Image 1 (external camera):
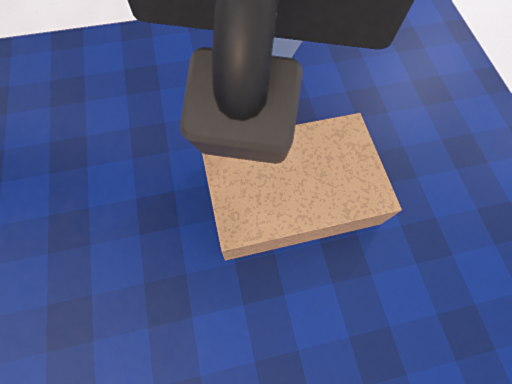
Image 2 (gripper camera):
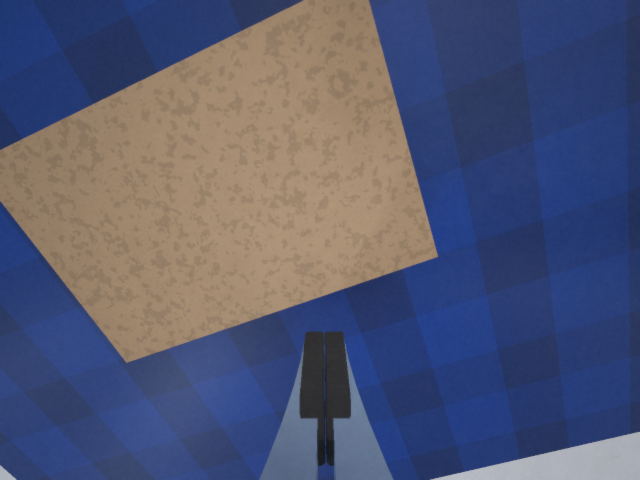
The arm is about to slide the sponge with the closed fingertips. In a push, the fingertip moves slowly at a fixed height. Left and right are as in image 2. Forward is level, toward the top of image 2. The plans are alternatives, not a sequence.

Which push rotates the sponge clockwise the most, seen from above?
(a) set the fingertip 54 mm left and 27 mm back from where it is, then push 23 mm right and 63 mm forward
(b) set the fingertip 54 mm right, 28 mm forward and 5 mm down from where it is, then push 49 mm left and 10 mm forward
(a)

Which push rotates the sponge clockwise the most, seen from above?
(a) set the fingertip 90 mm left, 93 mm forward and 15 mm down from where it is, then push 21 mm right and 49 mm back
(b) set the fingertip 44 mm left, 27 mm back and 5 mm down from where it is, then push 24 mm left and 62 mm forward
(b)

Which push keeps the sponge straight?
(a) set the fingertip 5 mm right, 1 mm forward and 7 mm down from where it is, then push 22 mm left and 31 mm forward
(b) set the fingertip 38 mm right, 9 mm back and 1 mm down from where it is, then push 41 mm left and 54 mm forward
(a)

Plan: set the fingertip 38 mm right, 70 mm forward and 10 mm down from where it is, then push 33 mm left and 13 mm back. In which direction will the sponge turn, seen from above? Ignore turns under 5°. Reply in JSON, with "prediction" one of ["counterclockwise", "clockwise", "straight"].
{"prediction": "straight"}

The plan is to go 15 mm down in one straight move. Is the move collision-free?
Yes
